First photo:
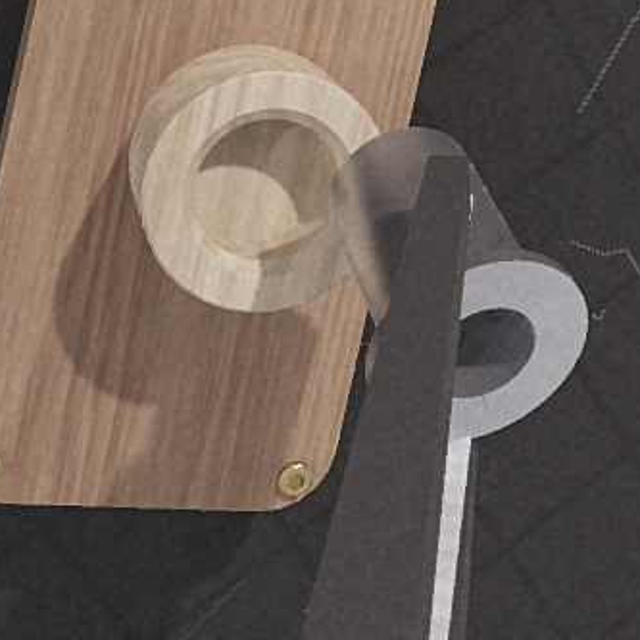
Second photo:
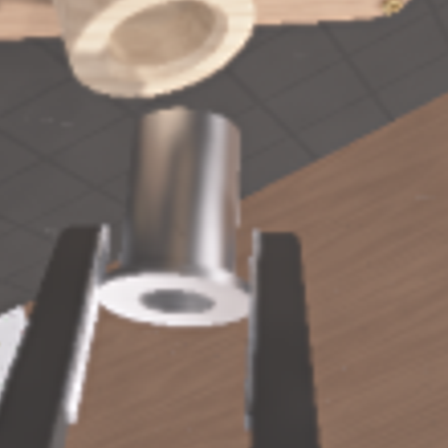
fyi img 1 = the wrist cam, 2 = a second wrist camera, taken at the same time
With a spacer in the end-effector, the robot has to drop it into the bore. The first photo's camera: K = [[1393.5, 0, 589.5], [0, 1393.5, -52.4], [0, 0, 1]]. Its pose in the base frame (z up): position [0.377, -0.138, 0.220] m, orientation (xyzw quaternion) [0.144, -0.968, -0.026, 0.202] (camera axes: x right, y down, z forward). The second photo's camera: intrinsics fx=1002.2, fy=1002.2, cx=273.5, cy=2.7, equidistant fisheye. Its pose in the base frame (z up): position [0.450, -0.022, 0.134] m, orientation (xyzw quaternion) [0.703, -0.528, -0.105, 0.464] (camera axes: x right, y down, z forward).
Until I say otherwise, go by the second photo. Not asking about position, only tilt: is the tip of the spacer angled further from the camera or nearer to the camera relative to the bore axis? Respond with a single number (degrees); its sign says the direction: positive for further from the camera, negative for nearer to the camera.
2.4

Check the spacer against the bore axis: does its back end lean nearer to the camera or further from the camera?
nearer

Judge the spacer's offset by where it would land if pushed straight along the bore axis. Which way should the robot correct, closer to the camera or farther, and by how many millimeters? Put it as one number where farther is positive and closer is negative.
-14.6 mm

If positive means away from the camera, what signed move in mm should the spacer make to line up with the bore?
-14.6 mm
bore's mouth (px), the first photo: [270, 193]
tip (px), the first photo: [400, 189]
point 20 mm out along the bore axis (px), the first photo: [300, 239]
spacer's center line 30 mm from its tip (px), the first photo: [480, 350]
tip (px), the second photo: [186, 135]
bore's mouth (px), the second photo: [164, 42]
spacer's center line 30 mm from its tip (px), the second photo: [176, 298]
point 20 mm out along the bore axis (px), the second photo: [201, 142]
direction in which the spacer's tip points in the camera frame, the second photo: [0.02, -0.81, 0.59]
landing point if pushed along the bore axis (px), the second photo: [169, 88]
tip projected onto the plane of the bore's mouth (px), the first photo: [380, 168]

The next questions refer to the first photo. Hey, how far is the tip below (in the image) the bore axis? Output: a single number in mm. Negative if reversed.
-1.7

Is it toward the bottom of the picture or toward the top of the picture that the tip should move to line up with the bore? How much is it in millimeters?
down, 1.7 mm
